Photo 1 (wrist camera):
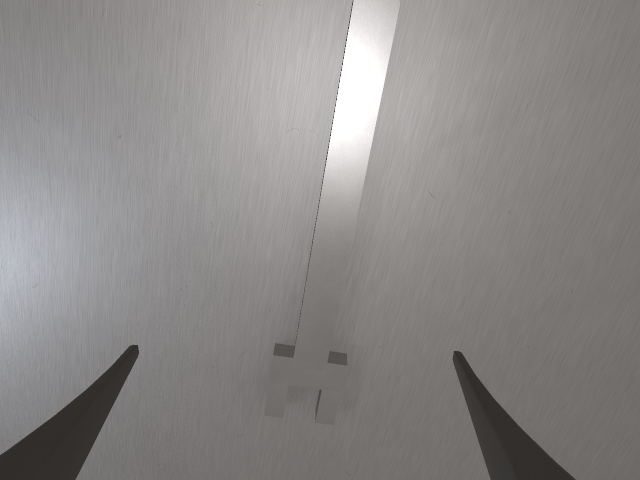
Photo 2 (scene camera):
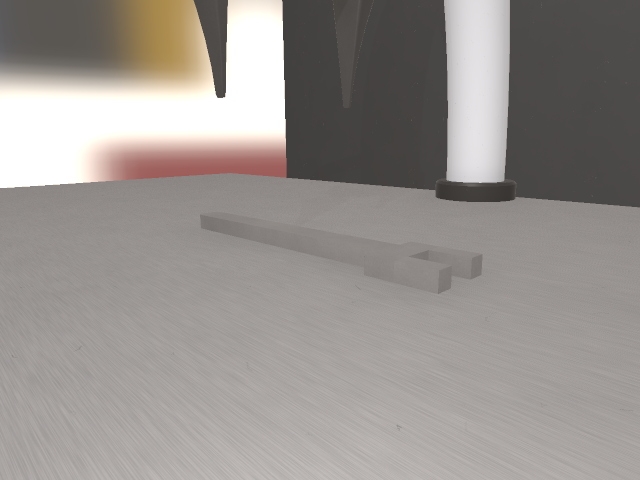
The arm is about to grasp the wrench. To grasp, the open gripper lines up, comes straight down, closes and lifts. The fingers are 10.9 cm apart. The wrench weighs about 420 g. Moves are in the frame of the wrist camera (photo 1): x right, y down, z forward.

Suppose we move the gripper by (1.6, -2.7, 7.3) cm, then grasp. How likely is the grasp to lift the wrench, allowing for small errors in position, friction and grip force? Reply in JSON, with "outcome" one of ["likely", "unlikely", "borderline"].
{"outcome": "borderline"}

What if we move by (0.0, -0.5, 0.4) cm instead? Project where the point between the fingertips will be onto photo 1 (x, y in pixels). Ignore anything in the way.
(295, 336)
